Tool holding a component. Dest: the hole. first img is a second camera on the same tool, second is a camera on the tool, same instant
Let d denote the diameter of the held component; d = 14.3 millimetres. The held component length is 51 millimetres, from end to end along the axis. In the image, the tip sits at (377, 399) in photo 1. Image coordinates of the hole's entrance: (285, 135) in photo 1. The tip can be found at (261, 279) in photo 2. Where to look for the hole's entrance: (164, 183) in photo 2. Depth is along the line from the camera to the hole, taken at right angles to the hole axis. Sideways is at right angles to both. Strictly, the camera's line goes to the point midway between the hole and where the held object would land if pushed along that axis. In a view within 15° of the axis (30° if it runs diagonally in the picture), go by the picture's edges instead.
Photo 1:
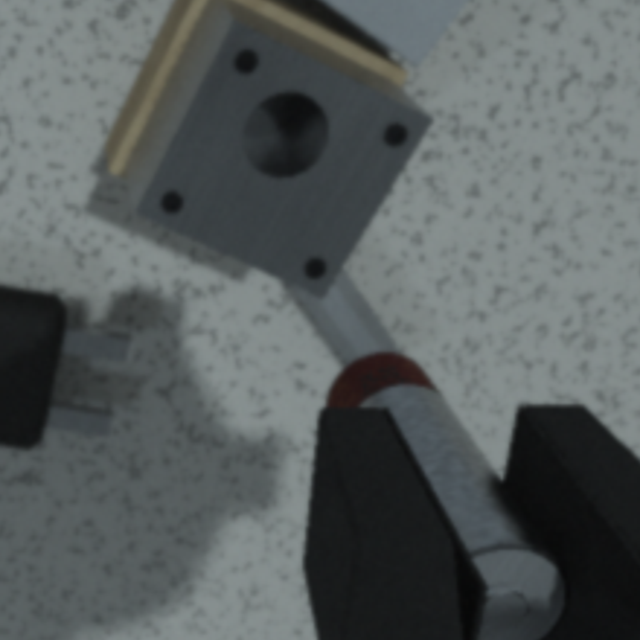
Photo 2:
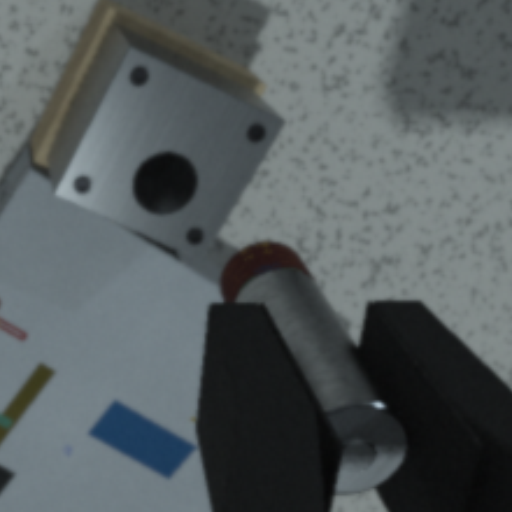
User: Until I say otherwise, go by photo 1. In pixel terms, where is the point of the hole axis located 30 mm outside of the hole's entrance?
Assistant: (314, 182)

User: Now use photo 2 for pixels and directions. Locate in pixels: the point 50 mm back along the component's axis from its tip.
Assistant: (353, 451)

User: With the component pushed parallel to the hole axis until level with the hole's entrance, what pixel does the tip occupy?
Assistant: (174, 137)

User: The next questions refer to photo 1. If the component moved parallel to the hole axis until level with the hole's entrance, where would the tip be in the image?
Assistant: (273, 196)

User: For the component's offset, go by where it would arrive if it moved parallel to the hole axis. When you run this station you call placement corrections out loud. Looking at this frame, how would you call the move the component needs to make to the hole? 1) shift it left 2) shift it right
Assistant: 2

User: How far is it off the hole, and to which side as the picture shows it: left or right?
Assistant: 8 mm to the left

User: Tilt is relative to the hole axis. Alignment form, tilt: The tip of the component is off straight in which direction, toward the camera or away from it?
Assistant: The tip is off straight by 1.7° away from the camera.

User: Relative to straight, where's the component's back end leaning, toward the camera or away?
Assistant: It's leaning toward the camera.

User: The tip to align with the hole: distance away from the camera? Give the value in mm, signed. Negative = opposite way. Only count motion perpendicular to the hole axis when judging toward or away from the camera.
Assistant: -9

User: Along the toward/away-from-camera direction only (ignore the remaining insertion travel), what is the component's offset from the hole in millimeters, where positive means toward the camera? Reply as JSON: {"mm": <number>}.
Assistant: {"mm": -9}

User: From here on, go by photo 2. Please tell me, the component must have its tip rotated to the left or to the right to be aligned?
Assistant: To the left.

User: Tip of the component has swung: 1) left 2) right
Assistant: 2
